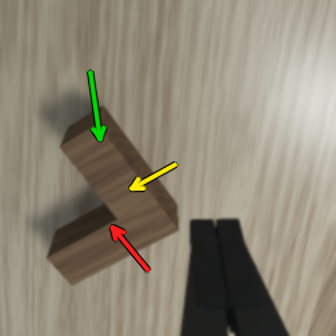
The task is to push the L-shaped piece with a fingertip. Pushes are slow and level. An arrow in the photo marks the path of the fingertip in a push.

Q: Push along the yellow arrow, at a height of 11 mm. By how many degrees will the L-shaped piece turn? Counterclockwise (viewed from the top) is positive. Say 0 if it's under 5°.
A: 0
